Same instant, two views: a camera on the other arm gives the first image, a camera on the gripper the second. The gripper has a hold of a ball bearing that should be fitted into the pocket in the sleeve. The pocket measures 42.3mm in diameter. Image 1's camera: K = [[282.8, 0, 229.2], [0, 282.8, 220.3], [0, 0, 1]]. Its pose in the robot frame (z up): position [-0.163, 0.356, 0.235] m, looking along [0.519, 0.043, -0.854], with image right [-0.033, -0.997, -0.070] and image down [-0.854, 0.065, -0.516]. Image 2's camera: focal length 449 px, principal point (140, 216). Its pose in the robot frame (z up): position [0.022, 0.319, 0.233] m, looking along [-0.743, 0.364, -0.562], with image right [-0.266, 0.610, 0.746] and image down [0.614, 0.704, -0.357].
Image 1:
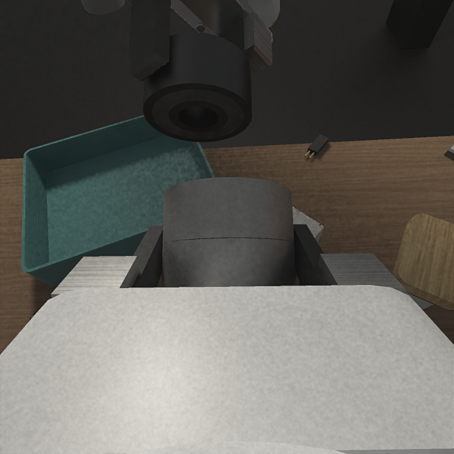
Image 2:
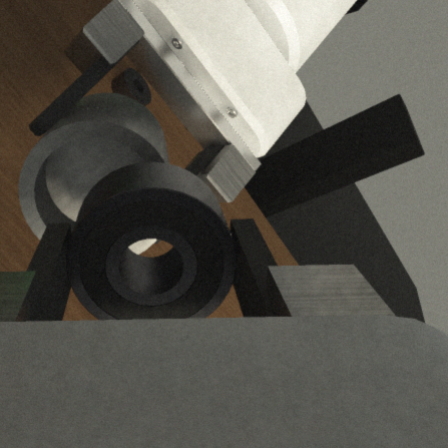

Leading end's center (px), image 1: (198, 118)
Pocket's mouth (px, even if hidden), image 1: (228, 197)
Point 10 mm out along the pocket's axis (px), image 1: (227, 175)
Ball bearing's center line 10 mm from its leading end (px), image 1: (198, 95)
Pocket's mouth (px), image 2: (96, 197)
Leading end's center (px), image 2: (150, 232)
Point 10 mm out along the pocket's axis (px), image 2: (93, 209)
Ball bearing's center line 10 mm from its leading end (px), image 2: (150, 249)
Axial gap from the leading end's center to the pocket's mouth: 28.4 mm
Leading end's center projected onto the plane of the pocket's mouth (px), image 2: (149, 195)
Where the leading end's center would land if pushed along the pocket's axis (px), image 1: (198, 188)
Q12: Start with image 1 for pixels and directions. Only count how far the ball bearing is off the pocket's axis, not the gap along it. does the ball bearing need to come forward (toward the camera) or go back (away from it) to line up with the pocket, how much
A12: back, 13.9 mm
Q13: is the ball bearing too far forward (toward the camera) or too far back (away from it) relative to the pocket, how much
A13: too far forward, 13.9 mm
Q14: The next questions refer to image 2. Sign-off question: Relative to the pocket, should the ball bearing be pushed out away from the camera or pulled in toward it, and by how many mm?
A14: Out away from the camera, 3.3 mm
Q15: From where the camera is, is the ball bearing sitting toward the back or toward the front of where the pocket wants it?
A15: front
